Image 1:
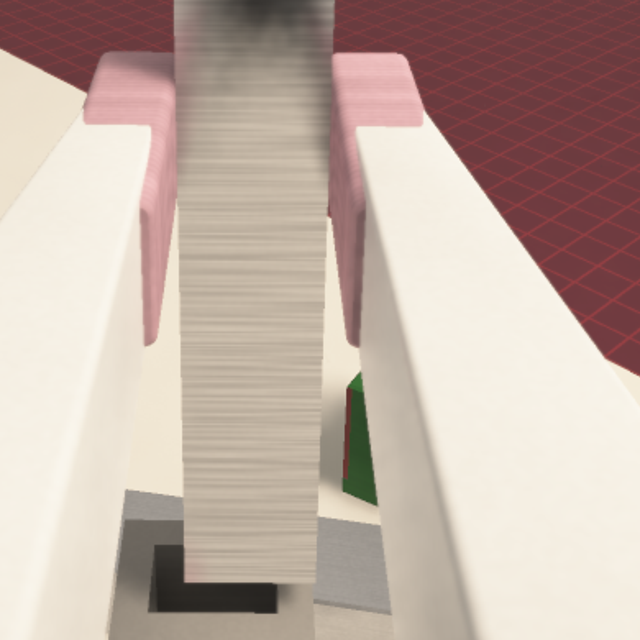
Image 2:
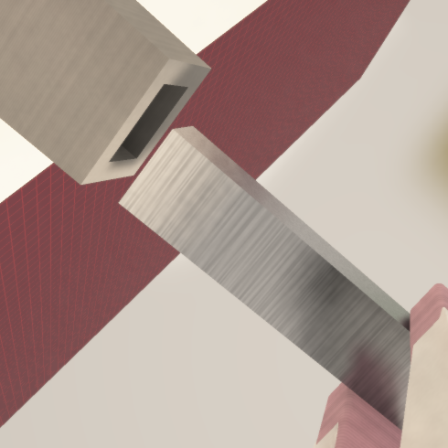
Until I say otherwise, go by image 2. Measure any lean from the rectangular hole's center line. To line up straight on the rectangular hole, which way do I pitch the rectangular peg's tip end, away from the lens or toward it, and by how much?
Away from the lens, 3°
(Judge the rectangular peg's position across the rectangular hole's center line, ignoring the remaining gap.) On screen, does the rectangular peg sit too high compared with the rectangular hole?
No
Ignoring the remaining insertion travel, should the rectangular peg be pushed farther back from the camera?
No.
